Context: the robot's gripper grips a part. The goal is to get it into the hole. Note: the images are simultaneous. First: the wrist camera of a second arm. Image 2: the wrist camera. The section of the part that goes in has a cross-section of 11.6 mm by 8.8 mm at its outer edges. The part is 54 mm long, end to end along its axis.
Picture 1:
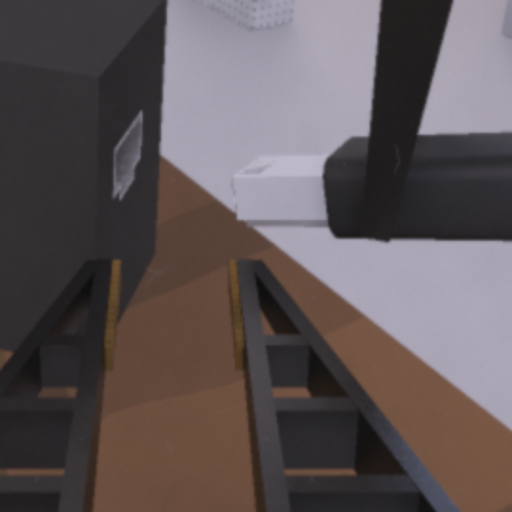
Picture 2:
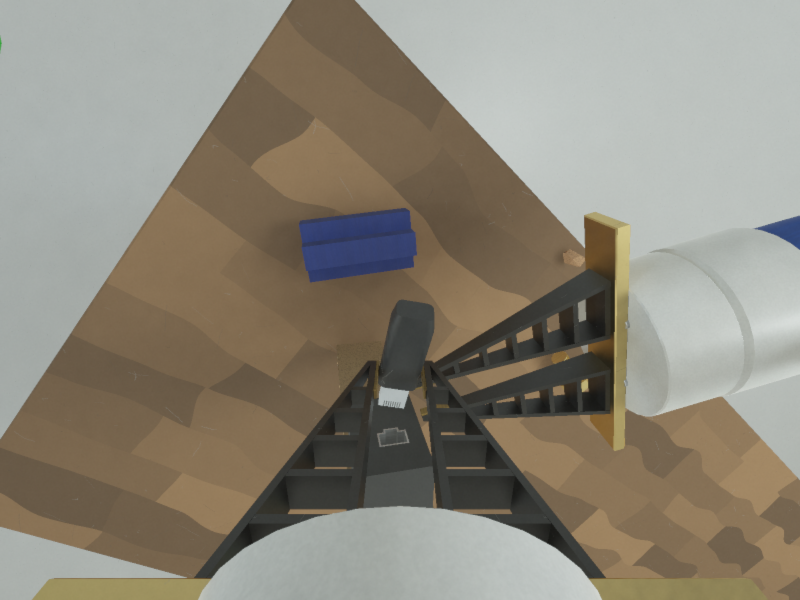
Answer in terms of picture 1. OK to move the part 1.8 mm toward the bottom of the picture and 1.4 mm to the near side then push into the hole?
Not yet. That move goes the wrong way. Tilt the part's back end 10° toward the bottom of the picture and 15° to the far side, pivoting on its tip. Twist it 11° counterclockwise, as seen from its back end. Shift the part 1.8 mm toward the top of the picture and 1.4 mm to the near side. Then slide it straight in.
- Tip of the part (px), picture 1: (247, 187)
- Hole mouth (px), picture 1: (127, 153)
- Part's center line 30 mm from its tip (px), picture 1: (443, 185)
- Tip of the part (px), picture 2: (391, 401)
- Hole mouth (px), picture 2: (392, 438)
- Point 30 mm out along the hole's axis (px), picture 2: (392, 384)
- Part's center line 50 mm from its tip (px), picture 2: (413, 317)
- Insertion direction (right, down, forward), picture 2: [0.00, 0.93, 0.37]
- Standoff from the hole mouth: 19.4 mm
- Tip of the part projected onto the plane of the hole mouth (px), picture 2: (391, 434)
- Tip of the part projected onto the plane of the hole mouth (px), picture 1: (127, 165)
